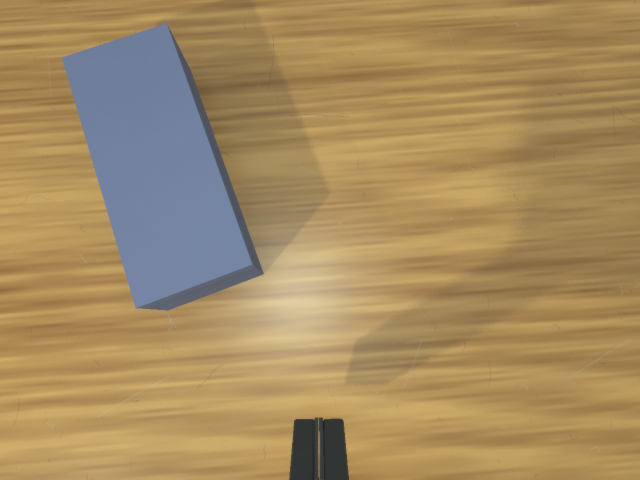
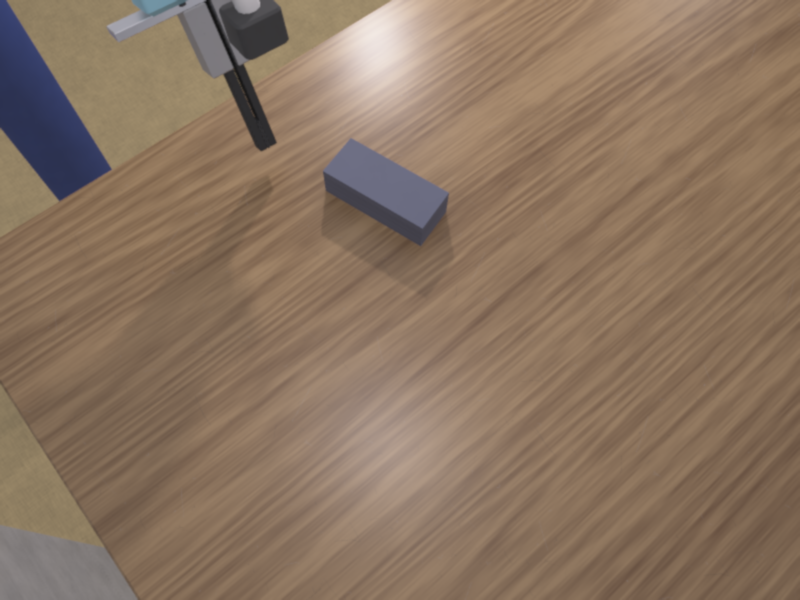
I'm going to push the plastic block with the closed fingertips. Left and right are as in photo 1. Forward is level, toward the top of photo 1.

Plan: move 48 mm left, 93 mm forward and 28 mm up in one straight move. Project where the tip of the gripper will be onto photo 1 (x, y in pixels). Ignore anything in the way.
(146, 106)

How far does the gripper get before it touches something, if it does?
All the way

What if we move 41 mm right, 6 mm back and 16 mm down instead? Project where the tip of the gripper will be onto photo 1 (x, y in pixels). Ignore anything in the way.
(439, 438)
